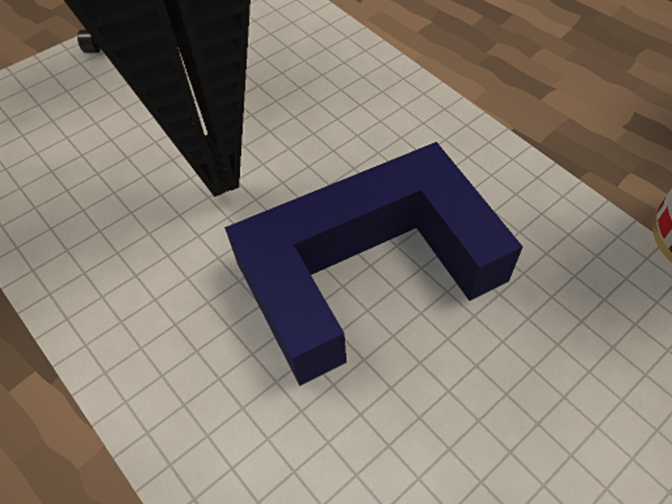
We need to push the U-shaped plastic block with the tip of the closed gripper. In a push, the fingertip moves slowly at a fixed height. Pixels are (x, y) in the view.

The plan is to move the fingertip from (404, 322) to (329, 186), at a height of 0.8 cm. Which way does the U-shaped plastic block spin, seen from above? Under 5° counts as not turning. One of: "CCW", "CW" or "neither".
neither

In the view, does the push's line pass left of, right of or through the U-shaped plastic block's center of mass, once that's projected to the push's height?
Through it
